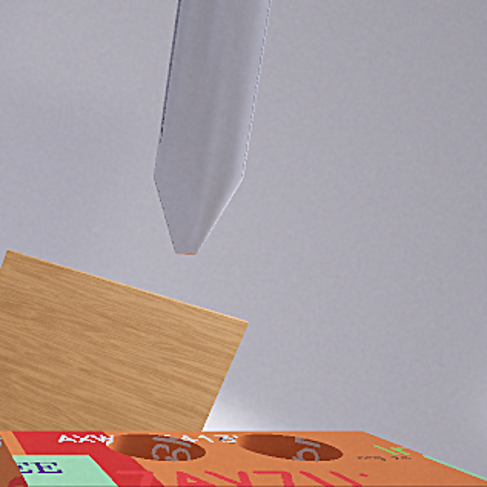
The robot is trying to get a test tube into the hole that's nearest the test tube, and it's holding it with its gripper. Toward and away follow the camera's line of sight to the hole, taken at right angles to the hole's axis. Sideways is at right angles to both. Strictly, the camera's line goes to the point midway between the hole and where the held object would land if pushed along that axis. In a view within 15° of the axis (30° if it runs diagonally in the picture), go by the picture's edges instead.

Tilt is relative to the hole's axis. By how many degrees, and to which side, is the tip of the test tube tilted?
3° to the left

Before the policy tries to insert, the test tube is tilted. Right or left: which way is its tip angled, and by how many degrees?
Left, 3 degrees

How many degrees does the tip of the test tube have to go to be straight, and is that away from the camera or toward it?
5°, away from the camera

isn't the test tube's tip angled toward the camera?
yes

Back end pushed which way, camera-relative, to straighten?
Toward the camera.

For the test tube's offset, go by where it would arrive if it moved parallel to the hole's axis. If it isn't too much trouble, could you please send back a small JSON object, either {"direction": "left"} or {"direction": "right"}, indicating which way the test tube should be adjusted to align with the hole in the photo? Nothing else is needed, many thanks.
{"direction": "left"}
